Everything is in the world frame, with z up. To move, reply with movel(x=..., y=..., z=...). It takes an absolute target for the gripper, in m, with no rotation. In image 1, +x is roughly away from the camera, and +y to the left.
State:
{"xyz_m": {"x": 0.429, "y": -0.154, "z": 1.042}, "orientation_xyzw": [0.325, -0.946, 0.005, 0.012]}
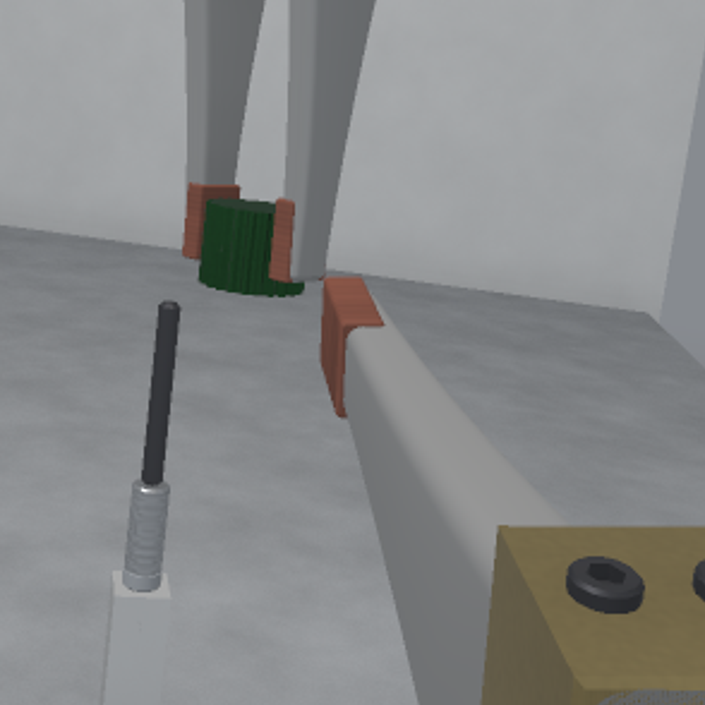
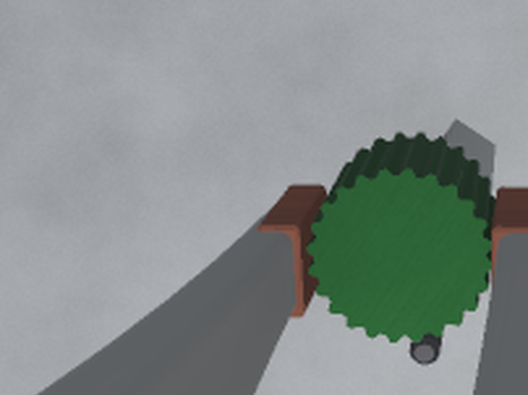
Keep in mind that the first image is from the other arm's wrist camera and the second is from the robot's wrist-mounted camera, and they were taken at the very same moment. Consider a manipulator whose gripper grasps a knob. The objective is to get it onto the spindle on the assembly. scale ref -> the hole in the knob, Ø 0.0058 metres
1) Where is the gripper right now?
{"x": 0.429, "y": -0.154, "z": 1.042}
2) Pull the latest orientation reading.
[0.325, -0.946, 0.005, 0.012]
